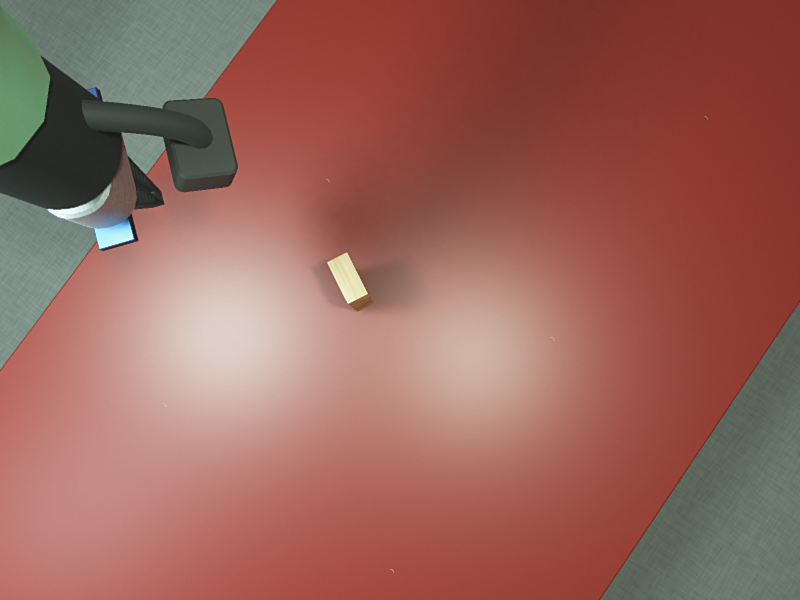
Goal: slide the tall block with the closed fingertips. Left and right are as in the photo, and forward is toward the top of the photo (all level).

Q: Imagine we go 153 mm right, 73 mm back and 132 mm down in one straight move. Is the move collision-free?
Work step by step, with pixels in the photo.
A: Path of the gripper's tip: [157, 199] to [382, 313]
Height above the table: 242 mm to 110 mm
After 182 mm, a finger hits the tall block at [350, 301].
Answer: No
